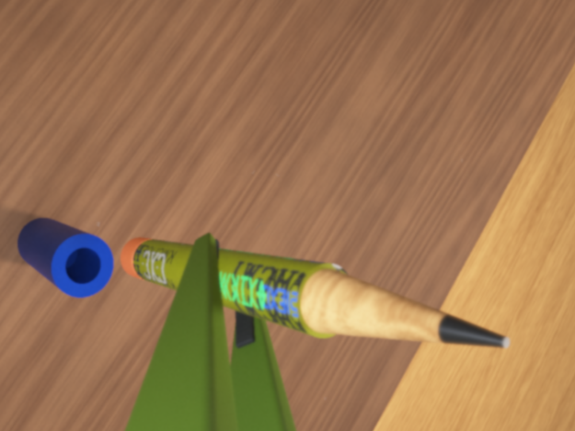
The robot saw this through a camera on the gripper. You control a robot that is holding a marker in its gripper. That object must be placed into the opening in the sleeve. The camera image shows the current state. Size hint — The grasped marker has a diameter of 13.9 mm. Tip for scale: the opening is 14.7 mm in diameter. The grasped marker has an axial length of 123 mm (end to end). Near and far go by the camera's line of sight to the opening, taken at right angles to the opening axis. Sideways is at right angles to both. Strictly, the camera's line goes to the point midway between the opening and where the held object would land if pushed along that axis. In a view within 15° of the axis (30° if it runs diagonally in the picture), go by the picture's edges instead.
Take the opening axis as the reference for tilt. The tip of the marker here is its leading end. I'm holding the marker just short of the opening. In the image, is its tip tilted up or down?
Down

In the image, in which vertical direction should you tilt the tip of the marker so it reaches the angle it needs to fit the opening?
Up

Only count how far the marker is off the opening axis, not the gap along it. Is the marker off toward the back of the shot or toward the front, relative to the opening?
Toward the back

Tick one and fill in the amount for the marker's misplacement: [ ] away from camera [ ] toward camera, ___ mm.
Away from camera, 4.6 mm

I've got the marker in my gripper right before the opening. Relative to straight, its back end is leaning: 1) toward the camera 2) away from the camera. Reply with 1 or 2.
1

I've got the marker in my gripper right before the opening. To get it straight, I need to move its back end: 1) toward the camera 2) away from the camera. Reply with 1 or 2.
2

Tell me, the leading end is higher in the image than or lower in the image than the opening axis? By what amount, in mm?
higher, 11.8 mm

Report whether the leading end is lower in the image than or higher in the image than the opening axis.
higher

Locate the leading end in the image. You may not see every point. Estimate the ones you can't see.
(138, 257)

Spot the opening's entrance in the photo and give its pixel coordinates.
(83, 265)

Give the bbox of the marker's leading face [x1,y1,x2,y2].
[122, 240, 153, 273]

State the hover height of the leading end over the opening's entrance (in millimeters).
31.4 mm

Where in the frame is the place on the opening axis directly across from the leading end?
(112, 282)

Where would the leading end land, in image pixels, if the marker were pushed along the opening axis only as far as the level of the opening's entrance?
(106, 244)
